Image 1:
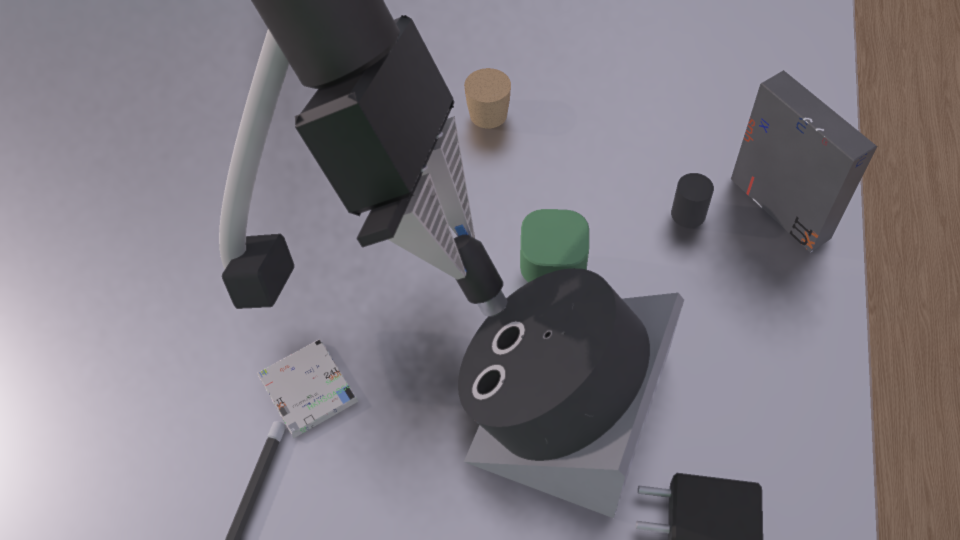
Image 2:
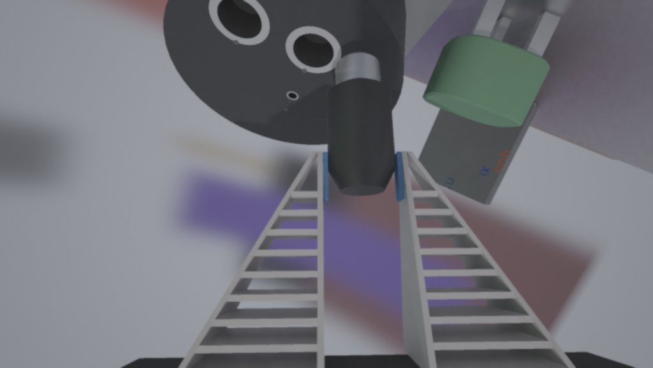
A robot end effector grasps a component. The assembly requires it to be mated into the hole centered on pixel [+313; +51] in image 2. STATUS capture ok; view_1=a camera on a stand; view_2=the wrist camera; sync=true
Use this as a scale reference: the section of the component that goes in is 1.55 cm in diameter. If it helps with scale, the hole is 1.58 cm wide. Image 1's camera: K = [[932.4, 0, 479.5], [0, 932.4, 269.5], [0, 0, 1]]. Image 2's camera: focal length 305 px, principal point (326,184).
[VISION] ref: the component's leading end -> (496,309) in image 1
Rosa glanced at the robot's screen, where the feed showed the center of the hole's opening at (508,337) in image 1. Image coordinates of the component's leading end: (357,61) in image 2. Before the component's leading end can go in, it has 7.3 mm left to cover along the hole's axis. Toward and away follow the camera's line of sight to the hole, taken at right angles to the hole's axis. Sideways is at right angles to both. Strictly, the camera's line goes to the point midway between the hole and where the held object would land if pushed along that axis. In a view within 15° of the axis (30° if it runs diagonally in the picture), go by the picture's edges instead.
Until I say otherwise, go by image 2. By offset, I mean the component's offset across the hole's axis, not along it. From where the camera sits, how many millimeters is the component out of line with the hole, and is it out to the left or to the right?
16 mm, to the right
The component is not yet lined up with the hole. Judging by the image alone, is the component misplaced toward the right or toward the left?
Toward the right
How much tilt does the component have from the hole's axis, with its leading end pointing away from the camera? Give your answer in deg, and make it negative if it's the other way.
-9
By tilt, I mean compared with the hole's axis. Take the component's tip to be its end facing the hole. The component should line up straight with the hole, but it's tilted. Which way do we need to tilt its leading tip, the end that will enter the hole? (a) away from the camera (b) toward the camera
a
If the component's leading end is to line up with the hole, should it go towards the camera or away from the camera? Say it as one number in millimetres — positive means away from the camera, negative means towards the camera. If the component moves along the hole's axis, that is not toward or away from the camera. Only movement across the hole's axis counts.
+6
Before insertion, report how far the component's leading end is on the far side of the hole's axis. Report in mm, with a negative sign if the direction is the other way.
-6
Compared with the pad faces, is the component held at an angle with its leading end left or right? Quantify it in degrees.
0°
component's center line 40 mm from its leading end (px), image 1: (464,253)
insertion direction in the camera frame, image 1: [0.60, 0.61, 0.51]
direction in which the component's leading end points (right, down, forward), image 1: [0.43, 0.77, 0.47]
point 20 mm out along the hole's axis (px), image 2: (304,91)
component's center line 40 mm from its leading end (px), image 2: (361,169)
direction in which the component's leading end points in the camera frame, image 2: [-0.01, -0.97, 0.26]
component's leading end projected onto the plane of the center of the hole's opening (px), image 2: (359,47)
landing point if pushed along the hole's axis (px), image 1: (504,317)
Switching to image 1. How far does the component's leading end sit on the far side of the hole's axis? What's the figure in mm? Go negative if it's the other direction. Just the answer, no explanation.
+16
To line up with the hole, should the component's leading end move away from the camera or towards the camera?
towards
